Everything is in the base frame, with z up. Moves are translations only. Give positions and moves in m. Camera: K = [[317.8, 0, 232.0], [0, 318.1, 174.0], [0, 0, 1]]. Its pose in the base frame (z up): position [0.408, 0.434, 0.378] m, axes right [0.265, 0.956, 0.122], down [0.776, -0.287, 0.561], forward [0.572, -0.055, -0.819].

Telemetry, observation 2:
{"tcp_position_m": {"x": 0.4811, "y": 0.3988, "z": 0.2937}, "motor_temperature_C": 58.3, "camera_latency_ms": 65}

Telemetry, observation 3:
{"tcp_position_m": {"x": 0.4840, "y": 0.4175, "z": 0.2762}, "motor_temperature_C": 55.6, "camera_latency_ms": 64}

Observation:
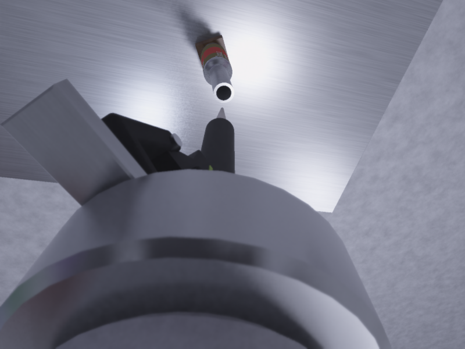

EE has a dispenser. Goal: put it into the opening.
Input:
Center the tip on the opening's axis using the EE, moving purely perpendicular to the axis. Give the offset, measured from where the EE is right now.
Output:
{"x": -0.0014, "y": 0.0043, "z": 0.0000}
